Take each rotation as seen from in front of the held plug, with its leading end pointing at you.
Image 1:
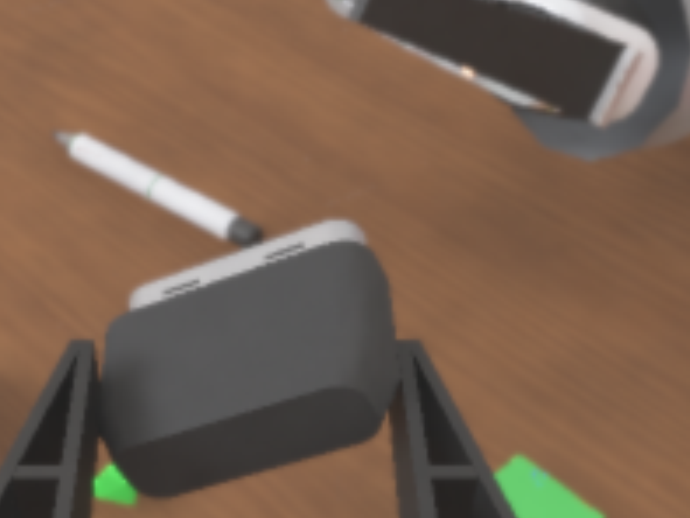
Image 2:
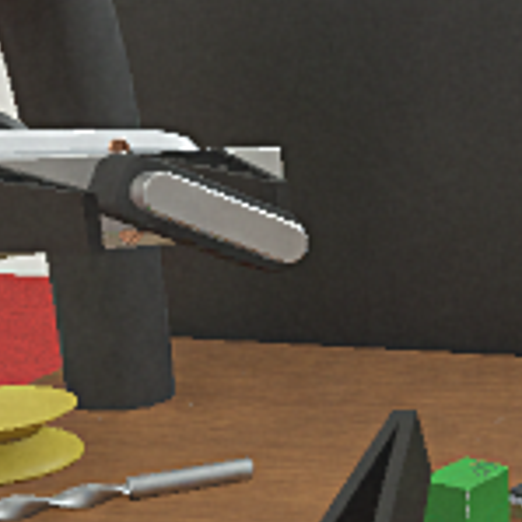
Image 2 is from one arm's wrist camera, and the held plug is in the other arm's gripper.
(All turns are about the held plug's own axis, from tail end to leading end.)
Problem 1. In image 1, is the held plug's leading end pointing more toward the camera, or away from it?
Away
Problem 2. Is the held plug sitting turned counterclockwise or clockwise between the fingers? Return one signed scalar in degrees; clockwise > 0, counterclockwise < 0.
25
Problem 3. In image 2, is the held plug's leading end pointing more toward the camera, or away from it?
Toward
